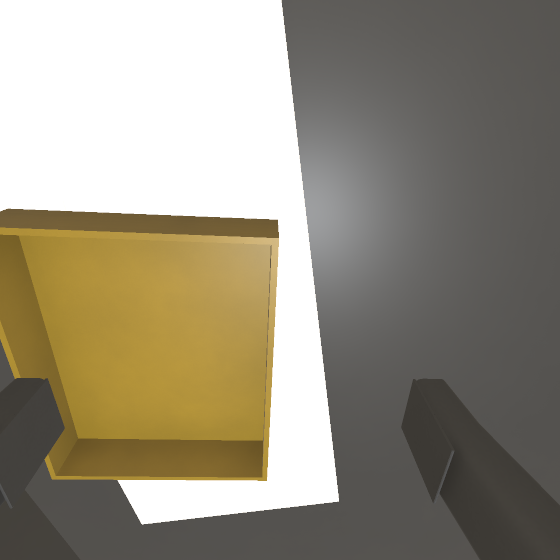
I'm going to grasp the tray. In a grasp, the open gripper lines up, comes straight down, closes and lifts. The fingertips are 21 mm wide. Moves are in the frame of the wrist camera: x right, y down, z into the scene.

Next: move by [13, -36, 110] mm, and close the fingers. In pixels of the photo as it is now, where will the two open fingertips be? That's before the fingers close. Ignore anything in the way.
[191, 284] and [362, 285]

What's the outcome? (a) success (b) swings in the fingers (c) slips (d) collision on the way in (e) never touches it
a

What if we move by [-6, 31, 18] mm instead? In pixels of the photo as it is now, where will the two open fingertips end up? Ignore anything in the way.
[71, 471] and [371, 469]

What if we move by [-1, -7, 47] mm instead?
[124, 348] and [366, 350]

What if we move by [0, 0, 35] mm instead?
[112, 373] and [376, 373]

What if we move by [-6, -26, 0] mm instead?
[38, 318] and [388, 321]
